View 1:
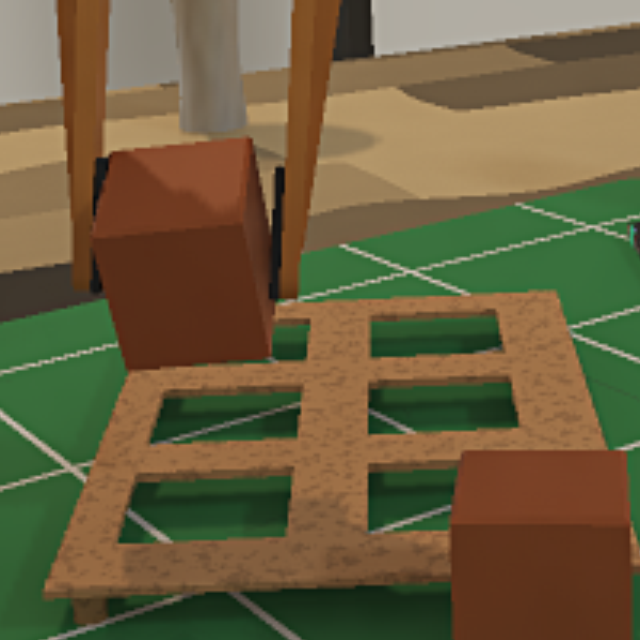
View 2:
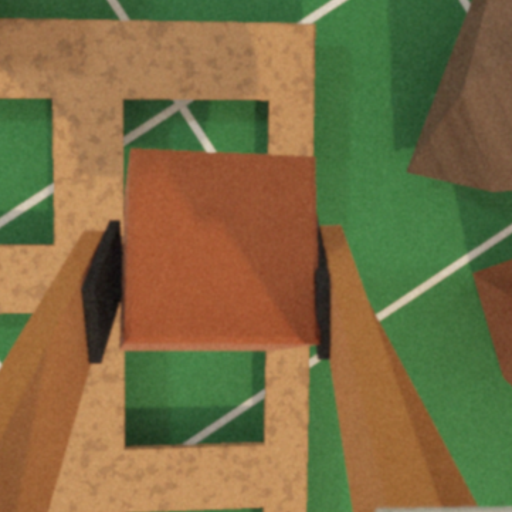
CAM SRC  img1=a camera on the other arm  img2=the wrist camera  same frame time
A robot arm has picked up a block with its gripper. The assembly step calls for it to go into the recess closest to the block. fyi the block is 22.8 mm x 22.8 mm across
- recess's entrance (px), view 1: x=207, y=503
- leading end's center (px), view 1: x=205, y=322
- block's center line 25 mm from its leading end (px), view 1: x=175, y=194
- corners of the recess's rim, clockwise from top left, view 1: x=135, y=473, x=294, y=466, x=286, y=536, x=112, y=544
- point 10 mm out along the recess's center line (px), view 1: x=202, y=445
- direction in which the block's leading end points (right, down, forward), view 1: [0.13, 0.80, 0.59]
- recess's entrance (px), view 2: x=196, y=172
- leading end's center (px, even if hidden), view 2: x=198, y=272
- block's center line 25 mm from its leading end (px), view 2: x=222, y=247
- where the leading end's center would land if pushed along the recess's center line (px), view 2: x=193, y=239
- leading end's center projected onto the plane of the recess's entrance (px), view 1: x=217, y=472

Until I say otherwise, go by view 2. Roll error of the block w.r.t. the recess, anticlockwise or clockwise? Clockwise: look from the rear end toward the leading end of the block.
clockwise

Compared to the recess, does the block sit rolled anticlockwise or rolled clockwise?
clockwise

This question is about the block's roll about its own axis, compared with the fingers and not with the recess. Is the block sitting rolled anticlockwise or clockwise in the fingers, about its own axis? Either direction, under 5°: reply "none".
none

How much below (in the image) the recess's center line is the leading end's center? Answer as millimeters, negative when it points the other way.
+12.2

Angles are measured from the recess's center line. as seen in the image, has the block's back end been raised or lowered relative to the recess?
it's been raised.

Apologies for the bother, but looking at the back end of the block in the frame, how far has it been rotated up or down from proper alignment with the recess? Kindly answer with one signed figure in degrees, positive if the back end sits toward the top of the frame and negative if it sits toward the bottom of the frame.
+20°

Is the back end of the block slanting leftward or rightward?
It slants rightward.

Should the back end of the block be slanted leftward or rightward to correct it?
It should be slanted leftward.

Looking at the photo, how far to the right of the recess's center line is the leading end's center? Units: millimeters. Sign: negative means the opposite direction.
-0.7

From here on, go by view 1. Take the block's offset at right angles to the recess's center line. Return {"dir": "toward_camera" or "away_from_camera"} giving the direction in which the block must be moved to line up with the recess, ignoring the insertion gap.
{"dir": "toward_camera"}

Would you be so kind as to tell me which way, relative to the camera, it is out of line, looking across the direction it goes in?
Away from the camera
